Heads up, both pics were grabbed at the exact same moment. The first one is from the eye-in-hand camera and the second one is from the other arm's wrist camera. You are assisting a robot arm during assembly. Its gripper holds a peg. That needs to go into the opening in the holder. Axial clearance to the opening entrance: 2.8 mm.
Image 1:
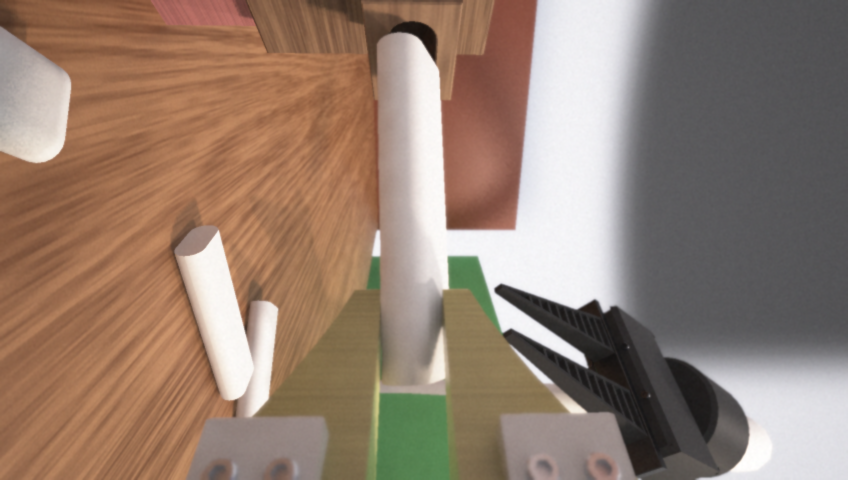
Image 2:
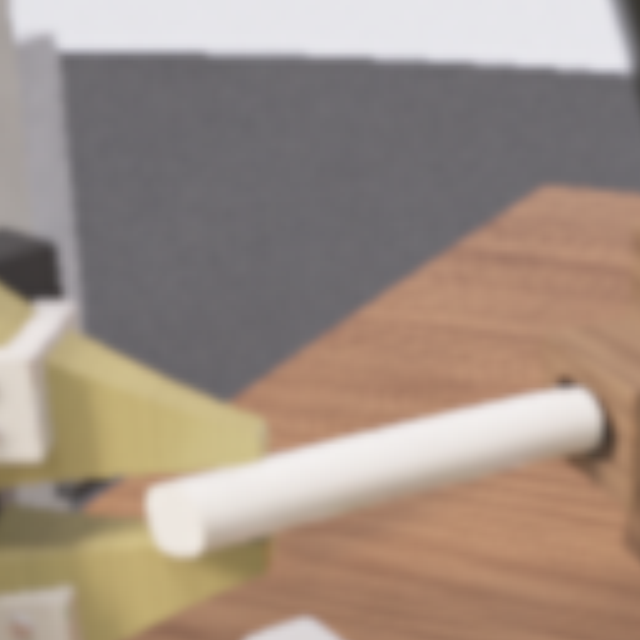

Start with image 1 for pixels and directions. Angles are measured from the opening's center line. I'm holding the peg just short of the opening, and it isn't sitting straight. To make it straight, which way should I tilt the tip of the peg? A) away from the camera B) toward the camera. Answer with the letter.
A
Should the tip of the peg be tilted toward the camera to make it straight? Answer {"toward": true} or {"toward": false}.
{"toward": false}
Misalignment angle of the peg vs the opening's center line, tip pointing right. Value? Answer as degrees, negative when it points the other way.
-1.5
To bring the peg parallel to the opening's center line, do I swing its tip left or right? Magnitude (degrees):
1.5 deg right
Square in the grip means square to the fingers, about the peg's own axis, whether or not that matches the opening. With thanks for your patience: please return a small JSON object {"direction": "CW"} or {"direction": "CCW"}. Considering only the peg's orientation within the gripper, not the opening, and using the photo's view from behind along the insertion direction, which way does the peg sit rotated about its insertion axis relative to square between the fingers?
{"direction": "CCW"}
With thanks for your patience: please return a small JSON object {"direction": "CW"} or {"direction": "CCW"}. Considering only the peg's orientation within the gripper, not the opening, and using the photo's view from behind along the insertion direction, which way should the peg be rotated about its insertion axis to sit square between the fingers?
{"direction": "CW"}
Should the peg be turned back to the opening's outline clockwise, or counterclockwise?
clockwise
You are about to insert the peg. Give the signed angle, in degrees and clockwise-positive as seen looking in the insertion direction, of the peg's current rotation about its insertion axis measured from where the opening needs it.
-22.1°
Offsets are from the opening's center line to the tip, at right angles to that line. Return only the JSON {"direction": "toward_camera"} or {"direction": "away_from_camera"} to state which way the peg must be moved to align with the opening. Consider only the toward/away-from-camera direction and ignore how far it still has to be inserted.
{"direction": "away_from_camera"}
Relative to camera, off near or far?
Near
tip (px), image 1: (409, 60)
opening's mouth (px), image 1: (412, 58)
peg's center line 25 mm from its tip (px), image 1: (412, 155)
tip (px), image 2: (563, 421)
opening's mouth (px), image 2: (583, 419)
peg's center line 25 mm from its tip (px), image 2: (446, 449)
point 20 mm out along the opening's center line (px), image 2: (482, 439)
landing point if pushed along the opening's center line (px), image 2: (577, 418)
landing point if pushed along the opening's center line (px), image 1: (409, 51)
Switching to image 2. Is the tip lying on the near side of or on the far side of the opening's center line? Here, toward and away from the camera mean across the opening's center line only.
far side
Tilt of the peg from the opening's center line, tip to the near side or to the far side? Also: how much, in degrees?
8.1 deg to the far side
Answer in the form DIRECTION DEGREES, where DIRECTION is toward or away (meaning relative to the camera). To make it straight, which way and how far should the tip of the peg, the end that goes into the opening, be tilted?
toward 8.1
